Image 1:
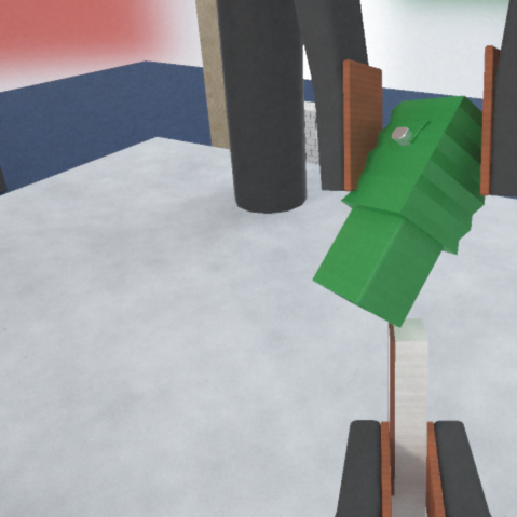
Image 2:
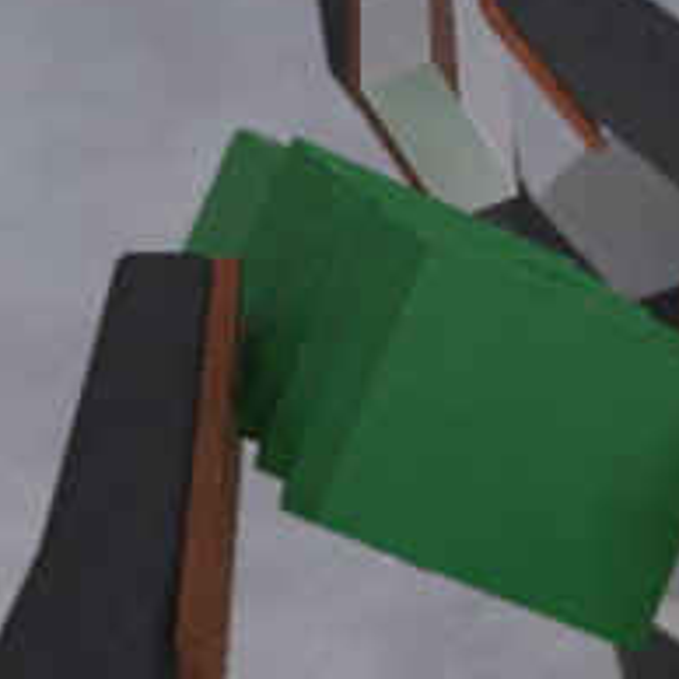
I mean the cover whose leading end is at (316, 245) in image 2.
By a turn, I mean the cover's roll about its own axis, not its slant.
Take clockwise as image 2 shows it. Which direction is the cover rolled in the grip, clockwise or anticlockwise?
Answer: Clockwise
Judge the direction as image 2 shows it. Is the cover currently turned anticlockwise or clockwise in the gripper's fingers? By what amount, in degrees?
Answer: 25.0° clockwise
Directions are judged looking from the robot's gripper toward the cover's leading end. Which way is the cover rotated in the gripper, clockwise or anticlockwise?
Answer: Clockwise
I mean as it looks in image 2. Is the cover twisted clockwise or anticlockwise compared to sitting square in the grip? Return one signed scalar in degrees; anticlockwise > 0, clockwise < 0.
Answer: -25.0
